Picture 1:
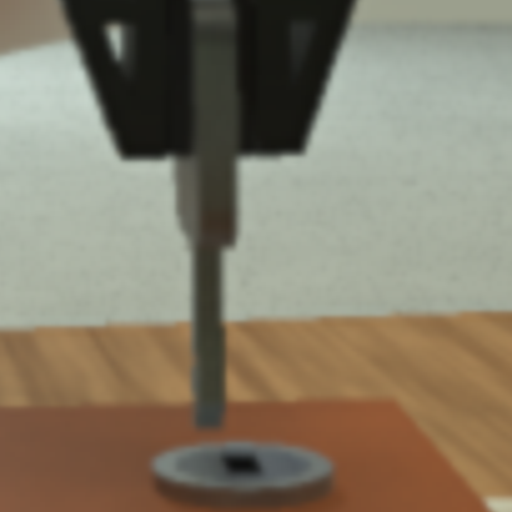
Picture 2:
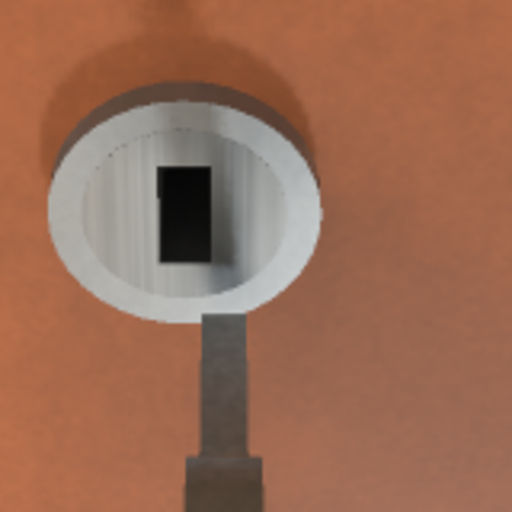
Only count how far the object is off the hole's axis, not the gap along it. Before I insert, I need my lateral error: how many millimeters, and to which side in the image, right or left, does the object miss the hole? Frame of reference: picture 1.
3.2 mm, left
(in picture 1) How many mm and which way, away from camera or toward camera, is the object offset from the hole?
6.4 mm away from the camera.
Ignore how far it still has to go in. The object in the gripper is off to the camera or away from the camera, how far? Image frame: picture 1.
Away from the camera, 6.4 mm.
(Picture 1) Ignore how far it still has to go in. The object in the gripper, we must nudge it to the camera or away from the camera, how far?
To the camera, 6.4 mm.
